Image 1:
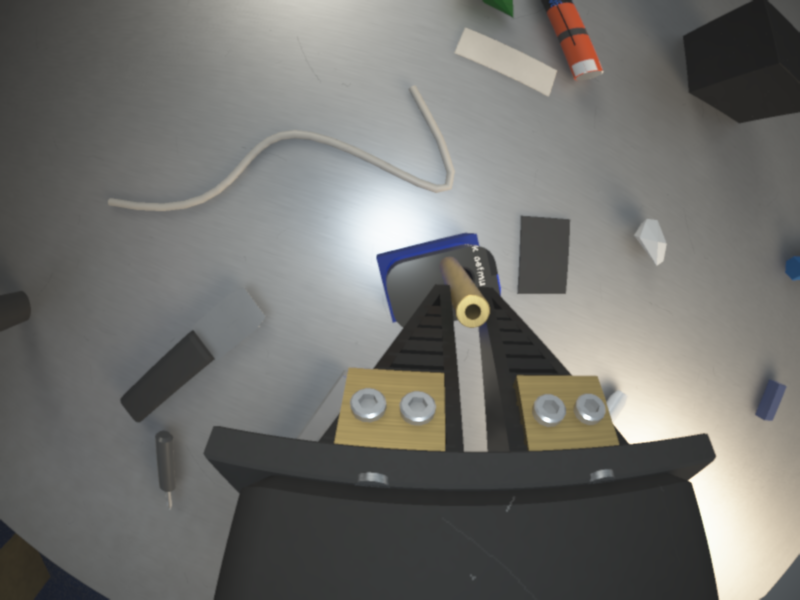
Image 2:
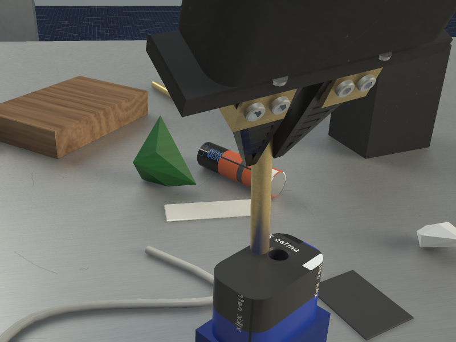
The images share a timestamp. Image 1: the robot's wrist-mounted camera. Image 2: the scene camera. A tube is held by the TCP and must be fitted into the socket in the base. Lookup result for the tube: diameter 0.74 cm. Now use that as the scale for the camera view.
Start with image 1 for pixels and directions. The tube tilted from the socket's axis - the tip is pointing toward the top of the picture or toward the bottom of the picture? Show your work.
Tip at [449, 266]
50 mm back along its center line: [467, 300]
If it were straight, that would be at [487, 289]
The difference has a component of 12.1 px toward the bottom of the picture
At about 4.17 px/mm, that's 12.1 / 4.17 = 2.9 mm
Its back end leans asin(2.9 / 50) = 3° that way, so its tip points toward the top of the picture
Final answer: up
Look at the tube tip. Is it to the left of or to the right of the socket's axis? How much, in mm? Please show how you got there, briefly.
Tip at [449, 266], socket at [463, 279]
Gap along the axis ≈ 1.3 mm
Pushed straight in, it lands at [448, 266]
Its miss has a component of 14.9 px to the left
Scale that way ≈ 2.61 px/mm
Offset = 14.9 / 2.61 = 5.7 mm
Final answer: 5.7 mm left
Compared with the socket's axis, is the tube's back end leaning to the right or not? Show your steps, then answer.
Tip at [449, 266]
50 mm back along its center line: [467, 300]
If it were straight, that would be at [487, 289]
The difference has a component of 19.1 px to the left
At about 4.06 px/mm, that's 19.1 / 4.06 = 4.7 mm
Its back end leans asin(4.7 / 50) = 5° that way, so its tip points to the right
Final answer: no
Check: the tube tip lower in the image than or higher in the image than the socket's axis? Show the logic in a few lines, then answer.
Tip at [449, 266], socket at [463, 279]
Gap along the axis ≈ 1.3 mm
Pushed straight in, it lands at [448, 266]
Its miss has a component of 12.9 px toward the top of the picture
Scale that way ≈ 2.65 px/mm
Offset = 12.9 / 2.65 = 4.9 mm
Final answer: higher
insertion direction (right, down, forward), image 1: [-0.05, -0.19, 0.98]
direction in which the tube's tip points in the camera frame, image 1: [0.04, -0.25, 0.97]
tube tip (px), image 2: [259, 248]
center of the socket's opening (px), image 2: [278, 253]
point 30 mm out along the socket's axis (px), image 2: [285, 185]
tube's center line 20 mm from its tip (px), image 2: [260, 206]
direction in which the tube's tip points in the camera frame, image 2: [0.01, 0.85, 0.53]
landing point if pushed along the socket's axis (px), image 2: [259, 251]
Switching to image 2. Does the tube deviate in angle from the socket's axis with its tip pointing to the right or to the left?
right
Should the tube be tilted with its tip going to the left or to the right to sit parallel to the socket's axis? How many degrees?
2° left
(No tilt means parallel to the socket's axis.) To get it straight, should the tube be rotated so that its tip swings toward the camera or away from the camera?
Toward the camera
